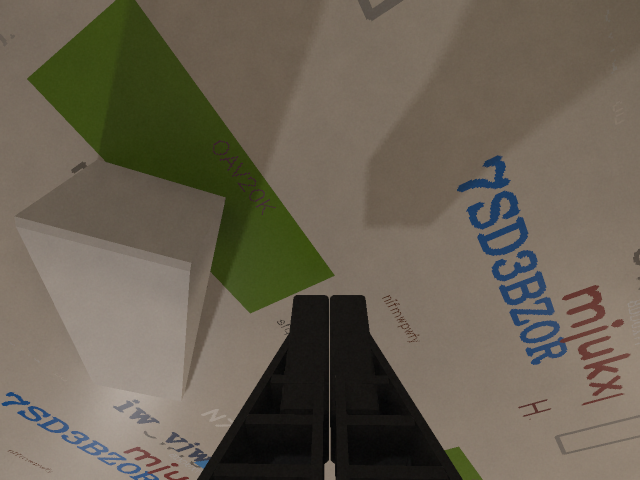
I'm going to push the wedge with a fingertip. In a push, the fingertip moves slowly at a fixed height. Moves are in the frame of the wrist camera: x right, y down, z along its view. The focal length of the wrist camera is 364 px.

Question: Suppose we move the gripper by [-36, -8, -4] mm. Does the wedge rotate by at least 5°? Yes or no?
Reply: Yes

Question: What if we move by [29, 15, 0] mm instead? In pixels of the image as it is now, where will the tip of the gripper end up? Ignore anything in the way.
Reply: [458, 385]

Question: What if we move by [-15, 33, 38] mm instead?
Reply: [280, 393]
